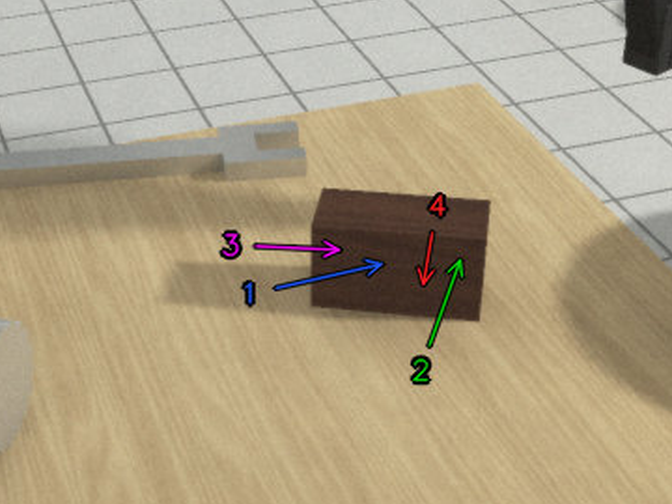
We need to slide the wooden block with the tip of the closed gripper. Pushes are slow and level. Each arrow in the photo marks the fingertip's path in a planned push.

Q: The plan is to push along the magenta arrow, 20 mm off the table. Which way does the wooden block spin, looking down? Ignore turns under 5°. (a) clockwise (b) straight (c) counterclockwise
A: b
